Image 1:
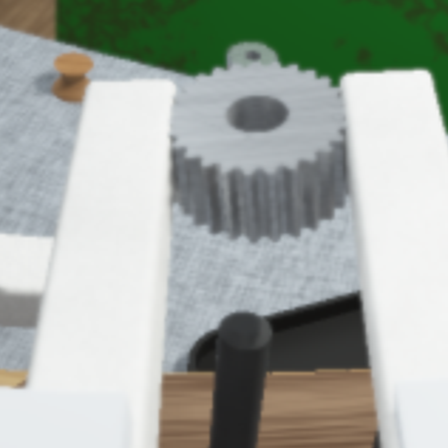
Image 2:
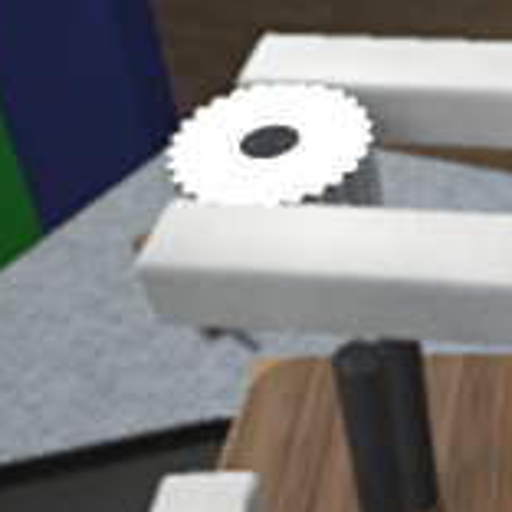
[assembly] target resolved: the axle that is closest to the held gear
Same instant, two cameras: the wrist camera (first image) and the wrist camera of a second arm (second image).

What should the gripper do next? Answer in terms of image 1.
Swing the held gear's top 8° right, pivoting on its bottom. Shift the held gear 6.6 mm toward the camera. Then guide it straight on.
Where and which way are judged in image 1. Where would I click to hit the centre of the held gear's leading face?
(261, 181)
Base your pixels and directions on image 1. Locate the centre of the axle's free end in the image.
(245, 323)
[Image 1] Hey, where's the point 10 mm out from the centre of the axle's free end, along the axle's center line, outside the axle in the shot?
(251, 277)
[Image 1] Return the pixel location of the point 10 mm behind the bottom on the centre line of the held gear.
(257, 125)
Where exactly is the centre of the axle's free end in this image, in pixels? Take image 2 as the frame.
(357, 348)
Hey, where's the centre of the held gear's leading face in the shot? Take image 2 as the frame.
(289, 212)
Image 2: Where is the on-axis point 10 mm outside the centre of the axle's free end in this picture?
(347, 293)
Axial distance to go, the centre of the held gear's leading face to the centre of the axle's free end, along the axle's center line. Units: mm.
22.8 mm
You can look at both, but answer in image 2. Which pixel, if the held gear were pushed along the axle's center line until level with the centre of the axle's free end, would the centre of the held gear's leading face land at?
(314, 343)
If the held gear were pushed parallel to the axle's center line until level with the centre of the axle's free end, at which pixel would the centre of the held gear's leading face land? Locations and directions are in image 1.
(248, 292)
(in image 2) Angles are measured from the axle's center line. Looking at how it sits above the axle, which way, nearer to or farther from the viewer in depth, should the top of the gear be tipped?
Away from the viewer
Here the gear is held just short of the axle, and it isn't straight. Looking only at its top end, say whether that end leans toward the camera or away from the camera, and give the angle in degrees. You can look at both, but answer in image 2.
Toward the camera, 8°
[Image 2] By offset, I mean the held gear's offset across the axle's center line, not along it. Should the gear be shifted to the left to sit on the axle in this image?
No
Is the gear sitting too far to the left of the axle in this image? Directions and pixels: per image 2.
Yes
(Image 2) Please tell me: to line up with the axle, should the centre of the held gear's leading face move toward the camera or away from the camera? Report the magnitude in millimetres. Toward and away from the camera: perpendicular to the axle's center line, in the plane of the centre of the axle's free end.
toward, 3.0 mm
